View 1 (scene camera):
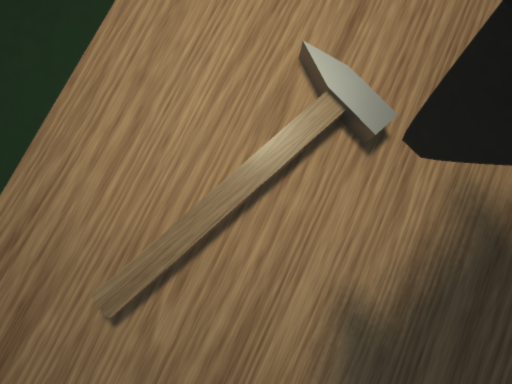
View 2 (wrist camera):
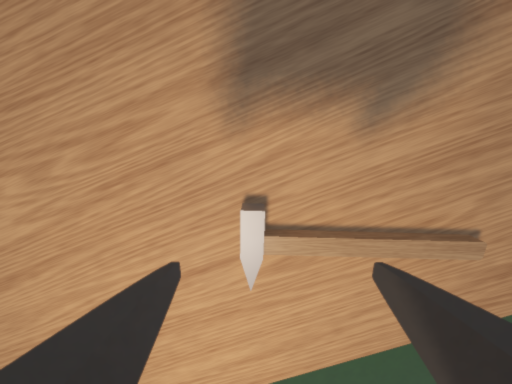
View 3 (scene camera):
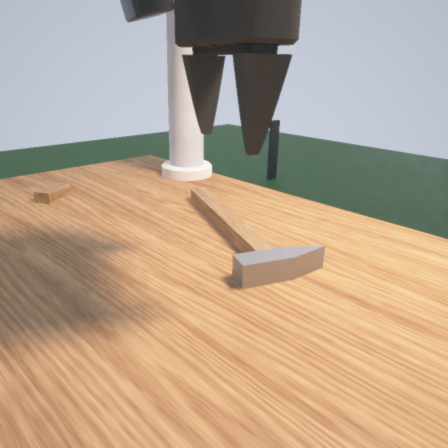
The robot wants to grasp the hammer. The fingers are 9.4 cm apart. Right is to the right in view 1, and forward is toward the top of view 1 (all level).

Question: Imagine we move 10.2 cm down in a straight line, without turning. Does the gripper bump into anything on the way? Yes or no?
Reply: No
